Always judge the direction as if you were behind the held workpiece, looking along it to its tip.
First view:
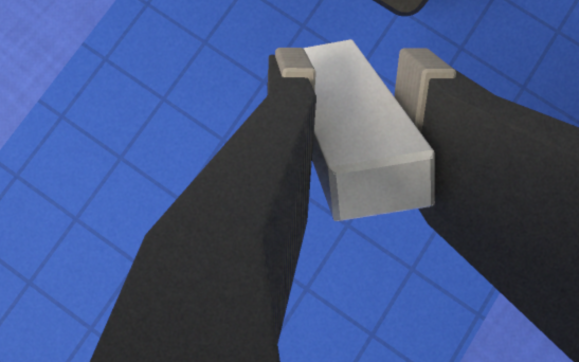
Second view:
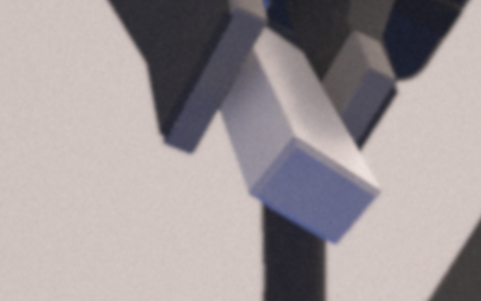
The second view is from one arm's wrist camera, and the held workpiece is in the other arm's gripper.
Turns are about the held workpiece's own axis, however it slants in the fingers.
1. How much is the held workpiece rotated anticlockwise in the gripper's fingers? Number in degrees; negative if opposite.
10
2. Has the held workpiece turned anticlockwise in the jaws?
Yes
